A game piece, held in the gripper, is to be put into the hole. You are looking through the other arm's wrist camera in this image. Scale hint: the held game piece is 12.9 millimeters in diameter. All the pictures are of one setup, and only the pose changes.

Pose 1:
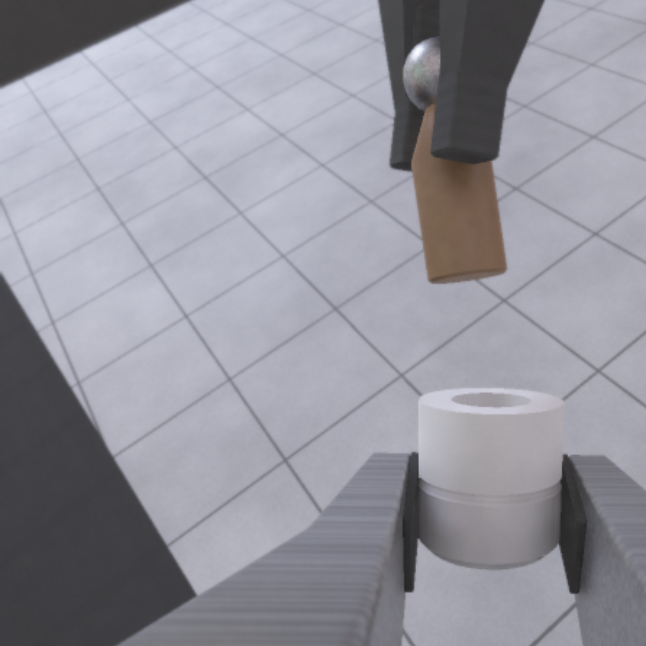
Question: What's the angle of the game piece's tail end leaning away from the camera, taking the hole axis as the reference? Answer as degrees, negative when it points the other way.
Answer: 4
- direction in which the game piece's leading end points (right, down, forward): [0.14, 0.99, 0.01]

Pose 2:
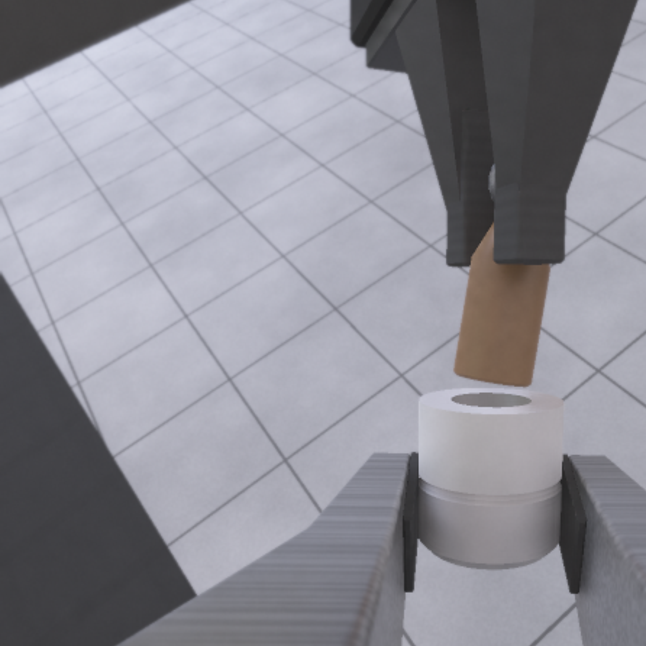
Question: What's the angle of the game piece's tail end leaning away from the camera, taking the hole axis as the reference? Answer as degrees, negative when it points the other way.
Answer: 4
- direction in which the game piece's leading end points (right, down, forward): [-0.16, 0.99, 0.02]

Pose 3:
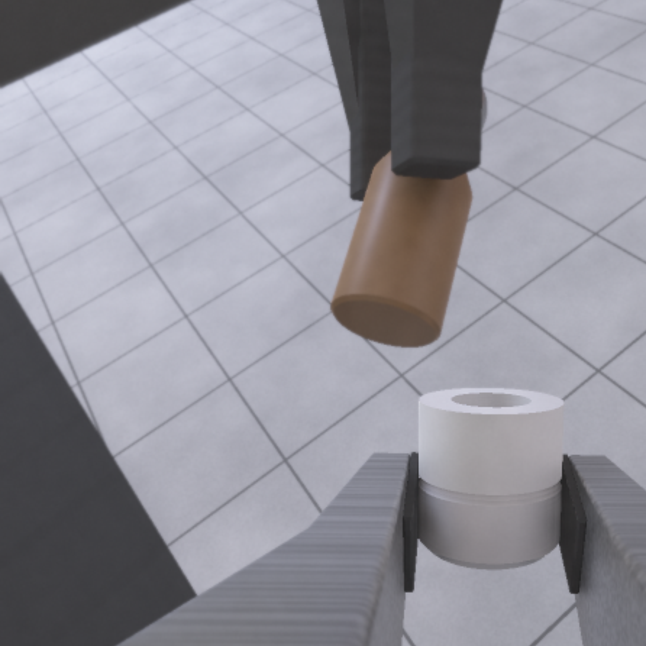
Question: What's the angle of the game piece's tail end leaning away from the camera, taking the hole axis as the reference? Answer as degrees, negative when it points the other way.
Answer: 28
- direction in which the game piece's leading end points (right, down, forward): [-0.20, 0.90, -0.39]
